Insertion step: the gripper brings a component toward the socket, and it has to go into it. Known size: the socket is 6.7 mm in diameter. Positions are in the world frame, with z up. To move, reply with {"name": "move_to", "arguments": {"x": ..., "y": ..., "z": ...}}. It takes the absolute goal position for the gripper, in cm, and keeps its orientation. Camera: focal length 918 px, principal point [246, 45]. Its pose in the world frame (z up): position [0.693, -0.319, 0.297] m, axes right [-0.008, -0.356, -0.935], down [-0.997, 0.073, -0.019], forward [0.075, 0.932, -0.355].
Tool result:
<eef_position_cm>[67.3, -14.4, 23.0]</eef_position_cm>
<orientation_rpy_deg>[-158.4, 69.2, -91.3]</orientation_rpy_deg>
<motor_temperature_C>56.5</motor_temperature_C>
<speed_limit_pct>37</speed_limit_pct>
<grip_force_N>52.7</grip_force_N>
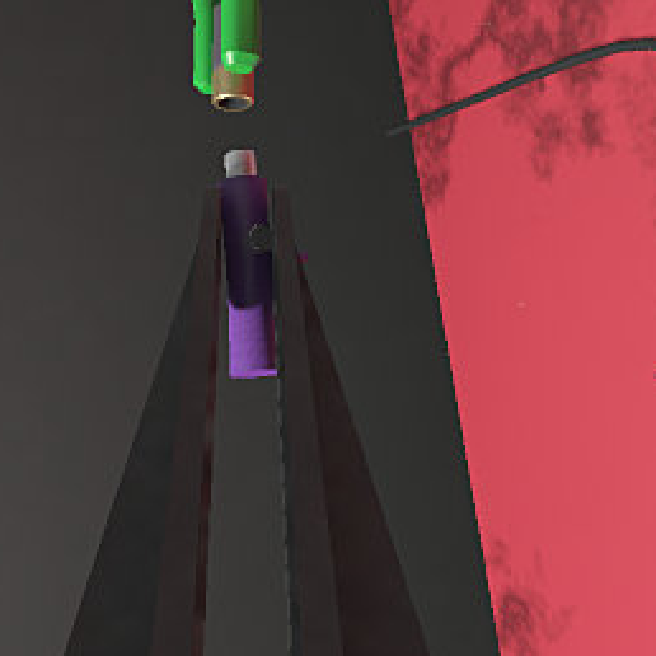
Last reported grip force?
52.7 N
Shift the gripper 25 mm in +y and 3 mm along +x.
{"name": "move_to", "arguments": {"x": 67.6, "y": -11.9, "z": 23.0}}
